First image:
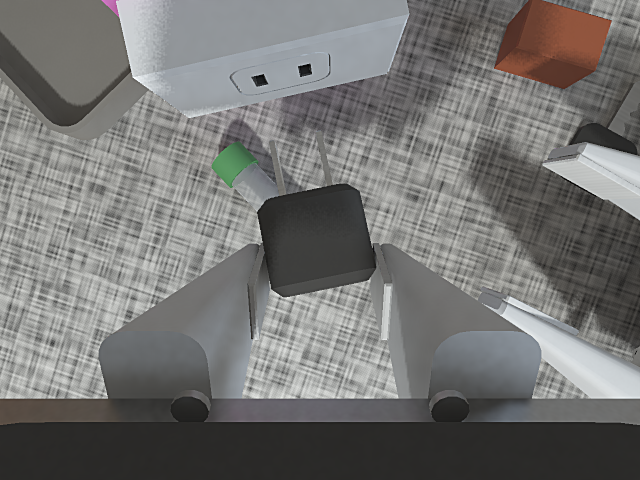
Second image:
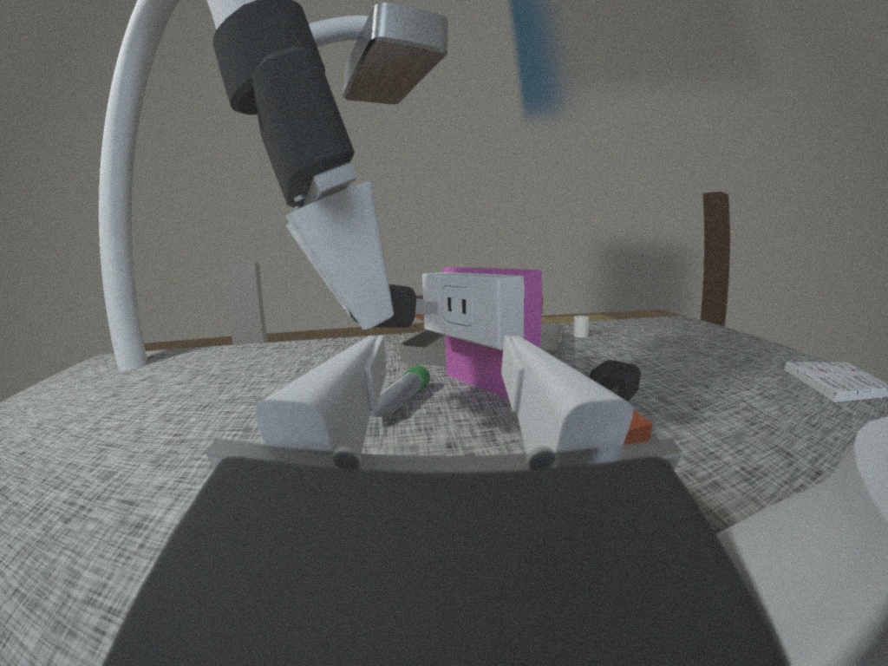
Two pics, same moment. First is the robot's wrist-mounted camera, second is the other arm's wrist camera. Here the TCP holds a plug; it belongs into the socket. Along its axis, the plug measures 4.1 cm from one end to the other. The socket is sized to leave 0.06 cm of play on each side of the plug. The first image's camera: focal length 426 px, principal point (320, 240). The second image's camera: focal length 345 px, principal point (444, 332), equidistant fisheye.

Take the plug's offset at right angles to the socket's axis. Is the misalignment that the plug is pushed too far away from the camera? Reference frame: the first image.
No
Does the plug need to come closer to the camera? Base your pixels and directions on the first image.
No.
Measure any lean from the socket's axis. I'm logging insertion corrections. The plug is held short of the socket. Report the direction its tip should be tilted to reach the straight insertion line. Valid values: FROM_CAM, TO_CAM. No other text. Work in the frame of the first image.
TO_CAM
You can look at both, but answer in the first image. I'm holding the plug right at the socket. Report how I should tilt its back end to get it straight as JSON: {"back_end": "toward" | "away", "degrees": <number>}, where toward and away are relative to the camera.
{"back_end": "away", "degrees": 9}
